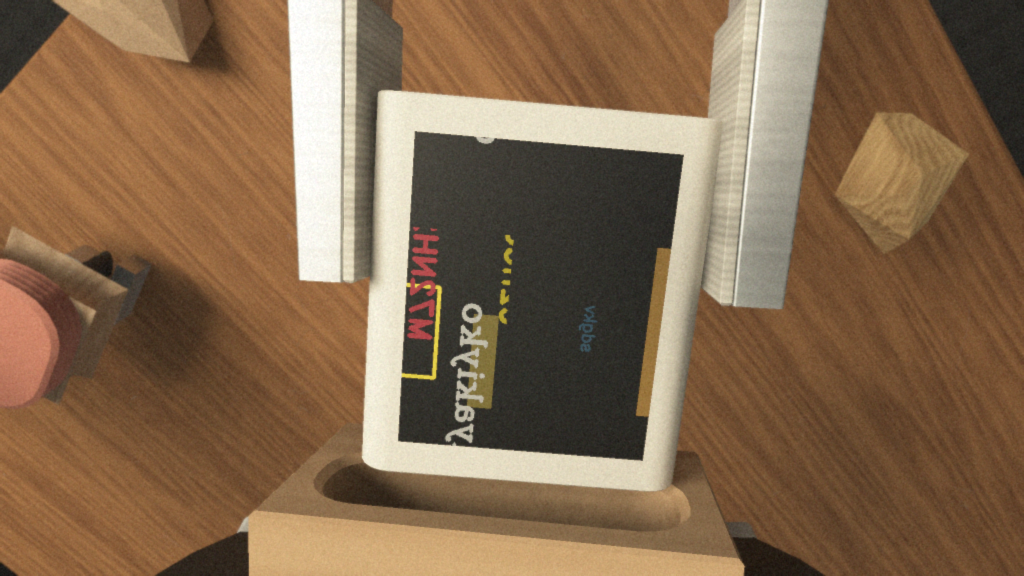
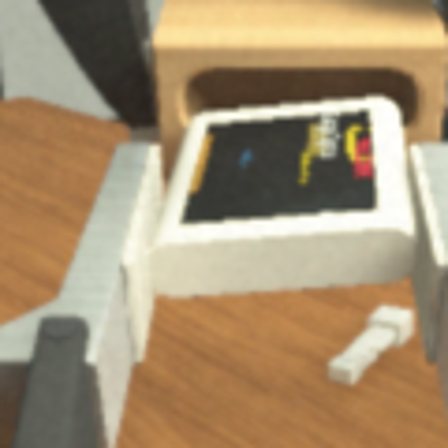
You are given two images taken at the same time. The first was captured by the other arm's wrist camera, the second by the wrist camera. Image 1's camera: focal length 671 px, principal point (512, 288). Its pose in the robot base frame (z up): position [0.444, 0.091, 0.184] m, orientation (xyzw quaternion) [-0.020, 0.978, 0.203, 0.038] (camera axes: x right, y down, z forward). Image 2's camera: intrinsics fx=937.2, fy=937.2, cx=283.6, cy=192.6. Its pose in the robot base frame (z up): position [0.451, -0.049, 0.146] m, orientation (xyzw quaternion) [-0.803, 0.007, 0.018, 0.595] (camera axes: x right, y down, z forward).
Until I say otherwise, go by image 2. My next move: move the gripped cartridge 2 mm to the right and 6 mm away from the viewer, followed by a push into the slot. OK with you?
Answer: Not yet. That move goes the wrong way. Tilt the gripped cartridge's tail end 2.6° to the right and 3.2° away from the viewer, pivoting on its leading end. Roll it 6.7° clockwise, as seen from its tail end. Shift the gripped cartridge 2 mm to the right and 6 mm toward the viewer. Then guide it straight in.
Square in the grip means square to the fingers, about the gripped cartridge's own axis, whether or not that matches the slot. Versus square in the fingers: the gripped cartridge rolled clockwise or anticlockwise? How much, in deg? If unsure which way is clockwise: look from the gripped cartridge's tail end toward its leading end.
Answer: 6.6° anticlockwise
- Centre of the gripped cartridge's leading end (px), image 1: (517, 463)
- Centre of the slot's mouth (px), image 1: (499, 486)
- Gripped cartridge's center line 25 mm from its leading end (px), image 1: (531, 310)
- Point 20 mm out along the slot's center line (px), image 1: (505, 356)
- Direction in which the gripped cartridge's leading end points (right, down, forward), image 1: [-0.08, 0.98, 0.20]
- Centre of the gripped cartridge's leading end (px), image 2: (292, 130)
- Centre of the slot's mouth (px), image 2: (301, 104)
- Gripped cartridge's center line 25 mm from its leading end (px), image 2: (287, 182)
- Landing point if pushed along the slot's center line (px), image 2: (292, 127)
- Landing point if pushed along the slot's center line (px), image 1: (517, 471)
